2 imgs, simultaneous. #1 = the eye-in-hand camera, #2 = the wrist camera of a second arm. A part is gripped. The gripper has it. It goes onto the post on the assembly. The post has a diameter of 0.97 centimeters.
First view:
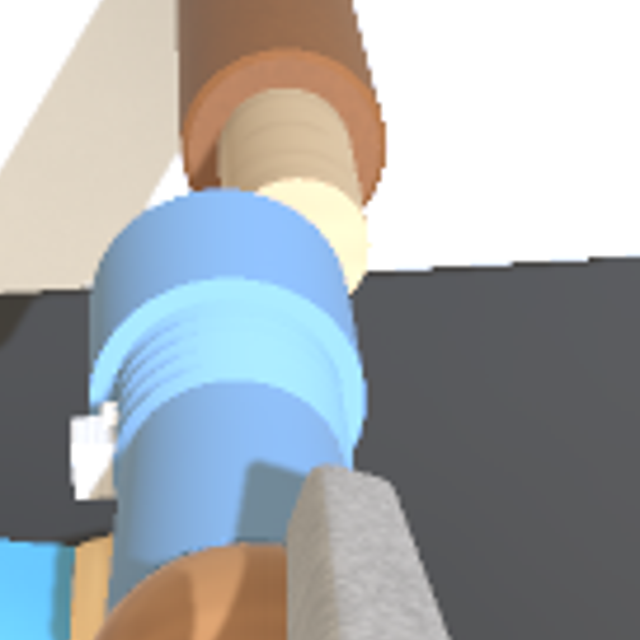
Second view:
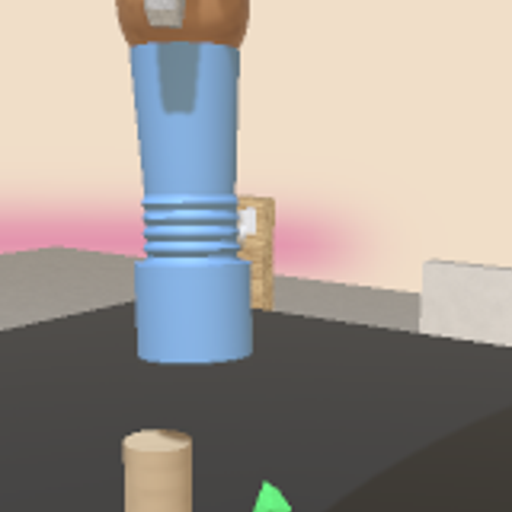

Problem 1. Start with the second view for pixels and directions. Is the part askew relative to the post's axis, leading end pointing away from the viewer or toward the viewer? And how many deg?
5.5° toward

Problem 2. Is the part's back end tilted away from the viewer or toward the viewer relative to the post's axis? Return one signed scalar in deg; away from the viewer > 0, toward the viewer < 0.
5.5

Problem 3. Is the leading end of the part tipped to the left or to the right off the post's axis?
right

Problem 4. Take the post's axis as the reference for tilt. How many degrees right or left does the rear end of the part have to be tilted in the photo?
1.8° right.

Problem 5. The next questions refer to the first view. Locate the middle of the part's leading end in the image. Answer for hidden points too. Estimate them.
(219, 305)

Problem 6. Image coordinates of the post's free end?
(297, 247)

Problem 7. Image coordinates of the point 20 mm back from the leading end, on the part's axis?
(231, 457)

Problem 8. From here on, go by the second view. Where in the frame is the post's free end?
(157, 440)

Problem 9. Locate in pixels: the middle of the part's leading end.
(196, 355)

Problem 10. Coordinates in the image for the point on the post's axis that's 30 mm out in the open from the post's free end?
(155, 234)

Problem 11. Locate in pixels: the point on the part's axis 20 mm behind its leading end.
(190, 214)

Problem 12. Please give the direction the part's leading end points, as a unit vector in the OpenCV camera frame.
[0.01, 0.99, 0.17]

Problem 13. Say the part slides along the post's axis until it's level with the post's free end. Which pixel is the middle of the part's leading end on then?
(196, 439)

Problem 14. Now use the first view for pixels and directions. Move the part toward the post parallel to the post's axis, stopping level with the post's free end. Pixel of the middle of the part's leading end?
(215, 240)

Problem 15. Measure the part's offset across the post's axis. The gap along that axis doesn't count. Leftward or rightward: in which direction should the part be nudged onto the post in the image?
Rightward

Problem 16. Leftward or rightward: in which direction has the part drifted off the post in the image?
Leftward
